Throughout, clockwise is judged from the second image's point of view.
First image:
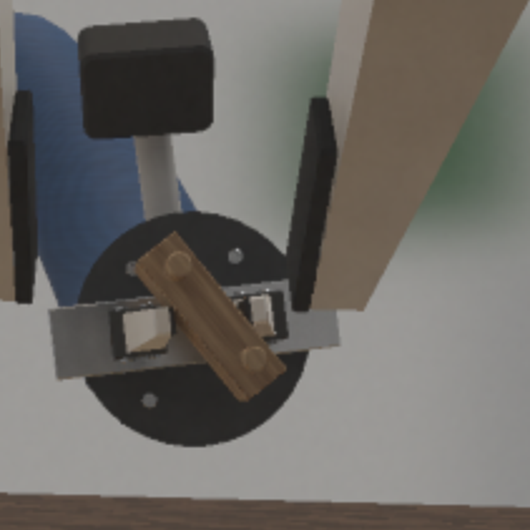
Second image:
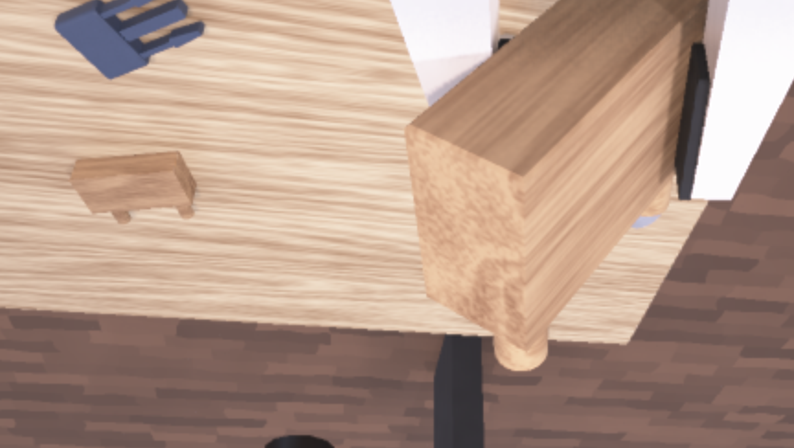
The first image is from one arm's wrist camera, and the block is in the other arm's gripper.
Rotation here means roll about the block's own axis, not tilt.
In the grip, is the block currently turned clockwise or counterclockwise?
Clockwise

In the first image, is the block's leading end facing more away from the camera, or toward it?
Toward
